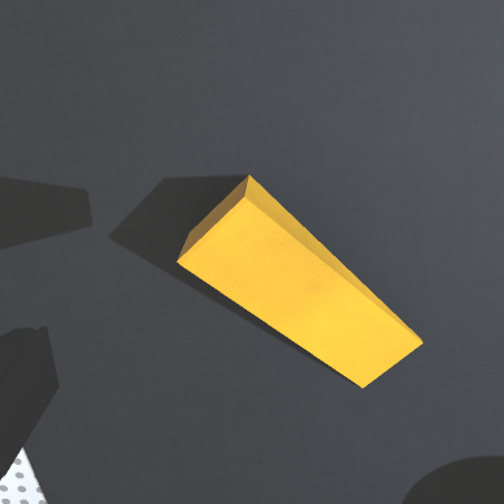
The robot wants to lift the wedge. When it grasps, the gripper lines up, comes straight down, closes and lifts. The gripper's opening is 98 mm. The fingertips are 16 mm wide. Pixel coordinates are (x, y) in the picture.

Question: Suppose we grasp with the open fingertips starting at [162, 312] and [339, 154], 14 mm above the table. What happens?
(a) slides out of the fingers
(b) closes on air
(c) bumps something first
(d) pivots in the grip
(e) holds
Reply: e
